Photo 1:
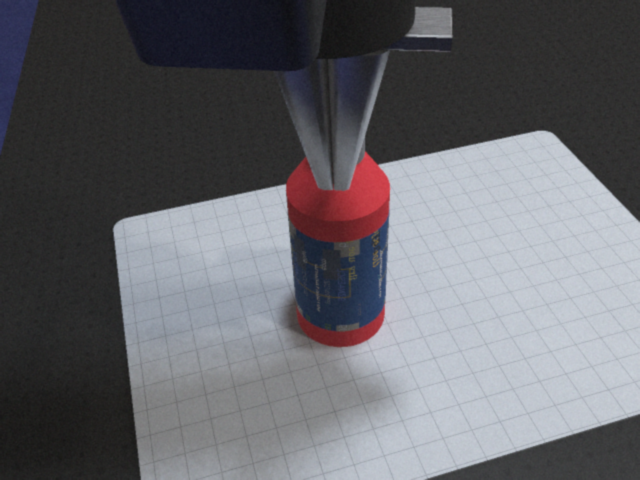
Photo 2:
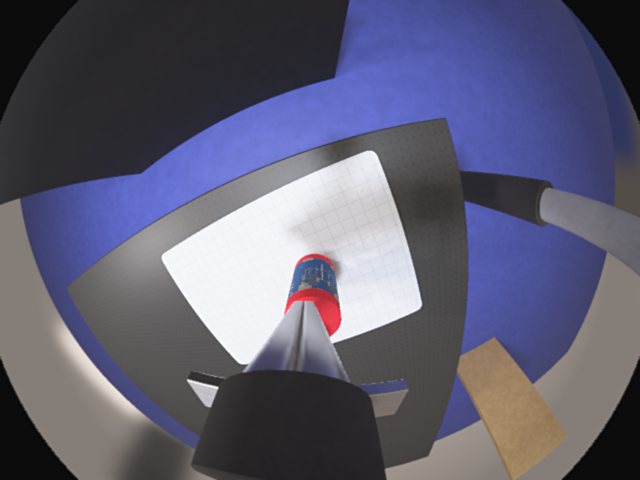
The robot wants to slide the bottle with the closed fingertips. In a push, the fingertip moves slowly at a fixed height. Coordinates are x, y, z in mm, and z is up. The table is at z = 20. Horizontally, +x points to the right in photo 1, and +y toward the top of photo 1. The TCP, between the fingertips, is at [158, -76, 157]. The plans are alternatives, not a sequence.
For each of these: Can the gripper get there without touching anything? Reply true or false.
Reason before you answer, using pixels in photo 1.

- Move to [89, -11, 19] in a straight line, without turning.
Path of the gripper's tip: [333, 187] to [232, 293]
Height above the table: 137 mm to -1 mm
After 55 mm, a finger hits the bottle at [306, 214].
Answer: false

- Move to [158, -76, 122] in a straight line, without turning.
Path of the gripper's tip: [333, 187] to [335, 244]
Height above the table: 137 mm to 102 mm
Nothing is in the way.
Answer: true

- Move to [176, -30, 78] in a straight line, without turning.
Path of the gripper's tip: [333, 187] to [368, 243]
Height above the table: 137 mm to 58 mm
After 39 mm, a finger hits the bottle at [342, 211].
Answer: false

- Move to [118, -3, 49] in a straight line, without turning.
Path of the gripper's tip: [333, 187] to [272, 249]
Height above the table: 137 mm to 29 mm
After 42 mm, a finger hits the bottle at [322, 207].
Answer: false
